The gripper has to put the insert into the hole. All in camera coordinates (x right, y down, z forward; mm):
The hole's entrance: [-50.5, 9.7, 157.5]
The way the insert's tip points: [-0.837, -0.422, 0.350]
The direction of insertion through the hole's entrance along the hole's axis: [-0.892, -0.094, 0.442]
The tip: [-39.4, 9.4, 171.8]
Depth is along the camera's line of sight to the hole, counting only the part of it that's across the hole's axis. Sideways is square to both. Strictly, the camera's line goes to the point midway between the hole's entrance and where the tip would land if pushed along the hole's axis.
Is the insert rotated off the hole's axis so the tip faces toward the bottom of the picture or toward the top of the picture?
up
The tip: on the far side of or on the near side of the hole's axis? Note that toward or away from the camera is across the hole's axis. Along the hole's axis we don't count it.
far side
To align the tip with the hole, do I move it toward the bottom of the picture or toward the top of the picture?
down
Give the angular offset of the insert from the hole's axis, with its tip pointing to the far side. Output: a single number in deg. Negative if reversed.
-7
